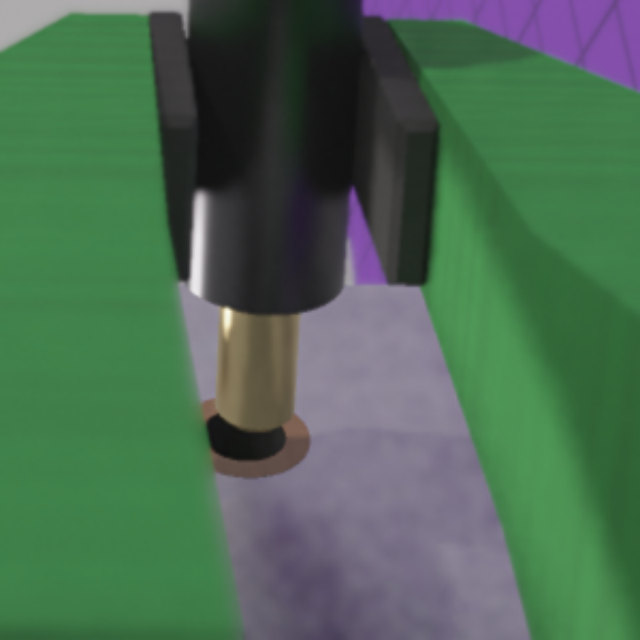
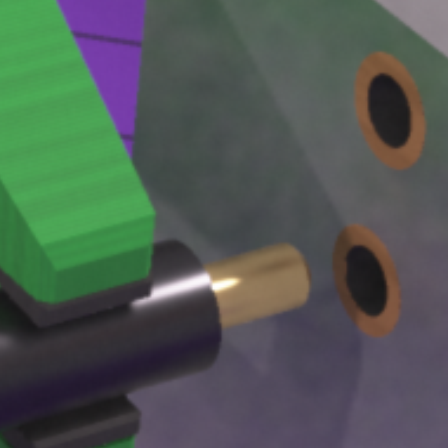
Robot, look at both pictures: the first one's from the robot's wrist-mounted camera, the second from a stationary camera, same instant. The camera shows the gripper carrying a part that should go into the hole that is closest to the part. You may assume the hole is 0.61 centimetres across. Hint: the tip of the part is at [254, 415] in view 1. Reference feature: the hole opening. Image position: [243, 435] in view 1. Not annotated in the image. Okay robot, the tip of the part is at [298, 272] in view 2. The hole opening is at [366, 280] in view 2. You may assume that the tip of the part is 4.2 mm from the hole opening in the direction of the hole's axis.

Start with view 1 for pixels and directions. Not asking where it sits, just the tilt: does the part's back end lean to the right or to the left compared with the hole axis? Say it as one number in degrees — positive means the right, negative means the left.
1

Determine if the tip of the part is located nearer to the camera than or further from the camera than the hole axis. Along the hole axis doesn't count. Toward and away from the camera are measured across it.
nearer

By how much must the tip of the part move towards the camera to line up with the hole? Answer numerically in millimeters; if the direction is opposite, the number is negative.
-3.7
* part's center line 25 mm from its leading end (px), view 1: [271, 73]
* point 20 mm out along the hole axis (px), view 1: [251, 177]
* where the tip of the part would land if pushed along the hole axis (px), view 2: [340, 260]
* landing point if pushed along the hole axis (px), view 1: [252, 468]
